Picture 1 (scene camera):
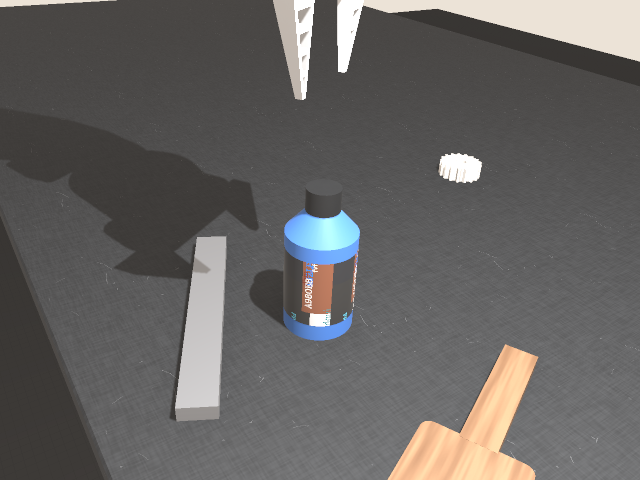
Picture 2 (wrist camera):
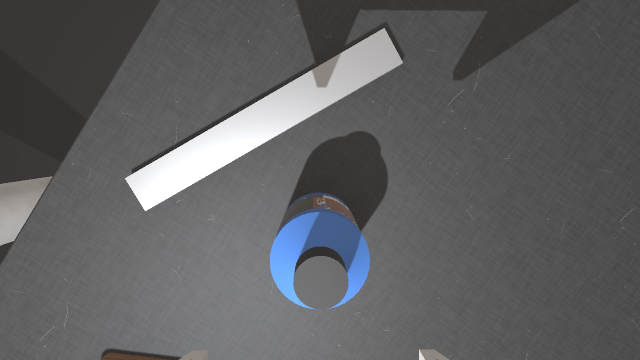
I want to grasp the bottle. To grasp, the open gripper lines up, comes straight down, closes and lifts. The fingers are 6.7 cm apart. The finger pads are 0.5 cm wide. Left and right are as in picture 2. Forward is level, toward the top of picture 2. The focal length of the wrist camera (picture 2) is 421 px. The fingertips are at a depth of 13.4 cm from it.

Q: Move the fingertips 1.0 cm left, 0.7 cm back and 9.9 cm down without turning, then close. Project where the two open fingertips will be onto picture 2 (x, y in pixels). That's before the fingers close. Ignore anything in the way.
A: (235, 276) and (356, 276)

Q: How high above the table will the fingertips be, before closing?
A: 10.5 cm

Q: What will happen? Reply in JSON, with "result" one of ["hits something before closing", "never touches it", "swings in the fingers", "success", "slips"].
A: {"result": "success"}

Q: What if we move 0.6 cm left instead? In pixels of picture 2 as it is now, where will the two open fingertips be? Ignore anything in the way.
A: (189, 358) and (400, 357)

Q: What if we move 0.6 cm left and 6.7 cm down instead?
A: (230, 284) and (371, 284)

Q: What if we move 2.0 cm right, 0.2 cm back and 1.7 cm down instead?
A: (276, 339) and (462, 338)

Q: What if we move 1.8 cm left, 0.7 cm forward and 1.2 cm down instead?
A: (163, 321) and (358, 320)

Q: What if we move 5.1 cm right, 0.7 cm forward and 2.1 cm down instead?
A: (360, 308) and (542, 308)
